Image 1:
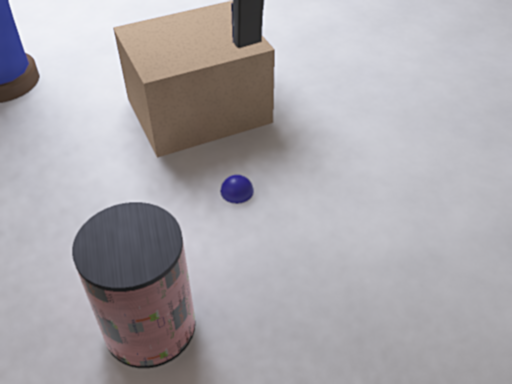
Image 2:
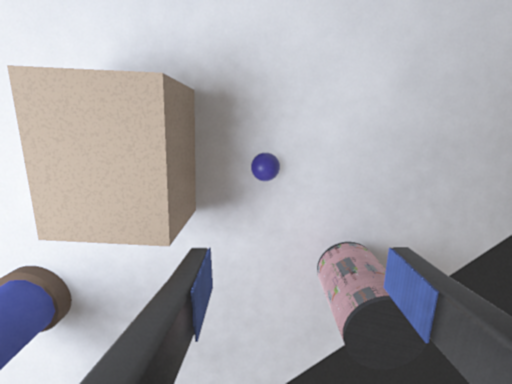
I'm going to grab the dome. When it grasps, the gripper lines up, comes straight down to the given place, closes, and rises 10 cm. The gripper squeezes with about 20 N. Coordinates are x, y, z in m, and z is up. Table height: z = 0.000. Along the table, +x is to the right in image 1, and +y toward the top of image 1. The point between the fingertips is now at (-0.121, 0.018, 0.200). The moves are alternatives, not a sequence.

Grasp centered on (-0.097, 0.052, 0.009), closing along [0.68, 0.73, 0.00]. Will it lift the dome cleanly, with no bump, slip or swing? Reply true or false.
false

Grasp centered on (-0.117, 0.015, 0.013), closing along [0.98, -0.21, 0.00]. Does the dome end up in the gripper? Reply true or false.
false

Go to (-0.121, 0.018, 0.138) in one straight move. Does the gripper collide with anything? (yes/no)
no

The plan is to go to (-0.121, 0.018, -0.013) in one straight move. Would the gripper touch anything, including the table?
Yes

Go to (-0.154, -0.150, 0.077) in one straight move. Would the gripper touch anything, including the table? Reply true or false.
true
